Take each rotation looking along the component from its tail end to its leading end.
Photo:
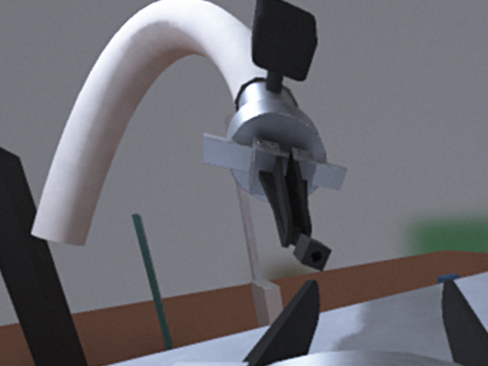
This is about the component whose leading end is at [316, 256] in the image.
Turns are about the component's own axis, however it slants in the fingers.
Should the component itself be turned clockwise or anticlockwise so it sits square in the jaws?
clockwise
